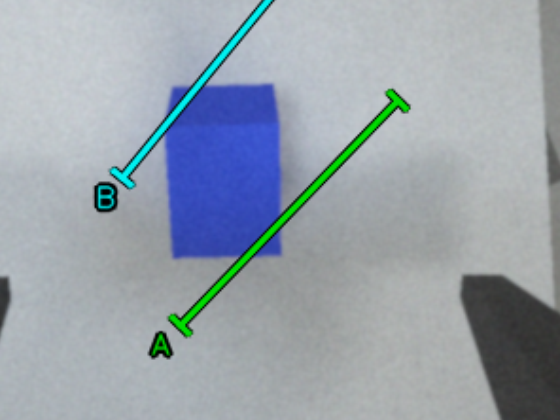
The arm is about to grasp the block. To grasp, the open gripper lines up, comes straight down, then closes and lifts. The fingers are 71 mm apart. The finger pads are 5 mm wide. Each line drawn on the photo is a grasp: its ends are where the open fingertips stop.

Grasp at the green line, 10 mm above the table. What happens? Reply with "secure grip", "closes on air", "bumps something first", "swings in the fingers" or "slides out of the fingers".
slides out of the fingers
